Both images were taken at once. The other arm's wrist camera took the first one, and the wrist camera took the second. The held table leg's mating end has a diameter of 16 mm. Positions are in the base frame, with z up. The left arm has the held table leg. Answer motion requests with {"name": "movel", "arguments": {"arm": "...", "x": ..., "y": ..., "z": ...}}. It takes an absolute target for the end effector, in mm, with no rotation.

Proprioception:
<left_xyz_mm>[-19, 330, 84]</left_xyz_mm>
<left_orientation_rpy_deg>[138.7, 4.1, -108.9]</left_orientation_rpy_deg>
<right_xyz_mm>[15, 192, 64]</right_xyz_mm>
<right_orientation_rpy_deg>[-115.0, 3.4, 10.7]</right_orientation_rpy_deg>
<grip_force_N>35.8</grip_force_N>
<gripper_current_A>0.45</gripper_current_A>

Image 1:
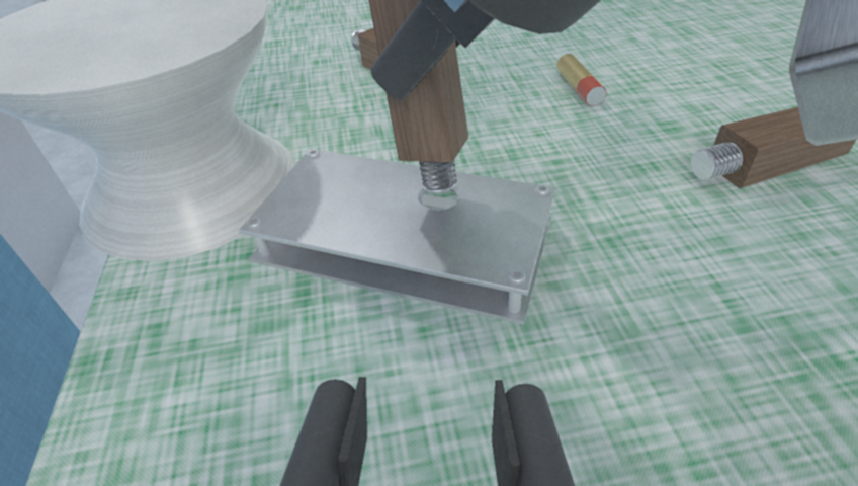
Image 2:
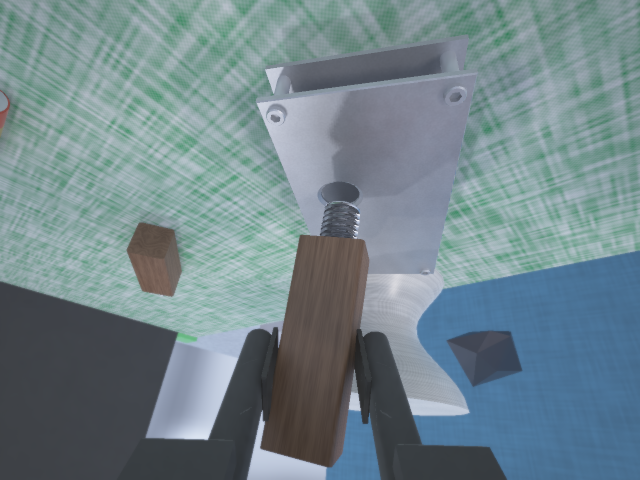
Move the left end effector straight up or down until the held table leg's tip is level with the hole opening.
{"name": "movel", "arguments": {"arm": "left", "x": -19, "y": 330, "z": 76}}
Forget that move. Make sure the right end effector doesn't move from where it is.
{"name": "movel", "arguments": {"arm": "right", "x": 15, "y": 192, "z": 64}}
